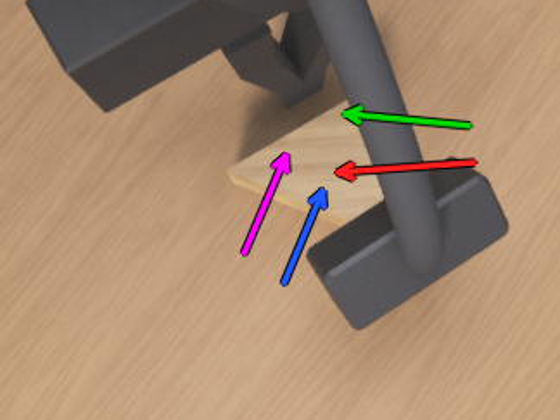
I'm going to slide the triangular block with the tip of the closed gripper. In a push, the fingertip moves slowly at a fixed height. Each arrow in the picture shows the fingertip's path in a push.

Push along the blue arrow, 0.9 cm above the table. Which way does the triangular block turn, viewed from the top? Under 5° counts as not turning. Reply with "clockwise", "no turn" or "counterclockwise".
no turn
